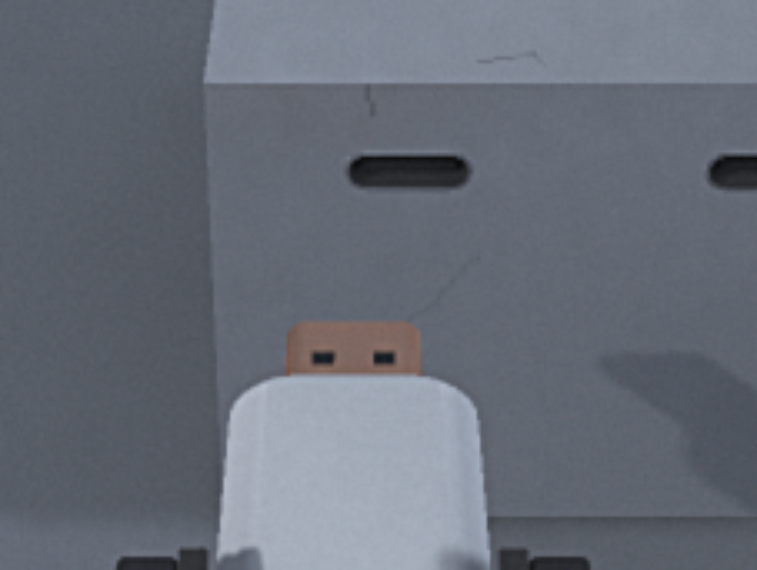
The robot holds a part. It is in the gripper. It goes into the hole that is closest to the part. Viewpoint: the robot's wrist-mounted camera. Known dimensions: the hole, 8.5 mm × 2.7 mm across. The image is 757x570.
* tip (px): [353, 334]
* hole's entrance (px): [408, 171]
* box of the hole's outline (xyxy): [349, 155, 467, 186]
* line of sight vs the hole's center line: 38°
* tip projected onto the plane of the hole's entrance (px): [353, 170]
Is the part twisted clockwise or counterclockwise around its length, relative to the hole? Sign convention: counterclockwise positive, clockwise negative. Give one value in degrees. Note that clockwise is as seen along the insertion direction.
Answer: 0
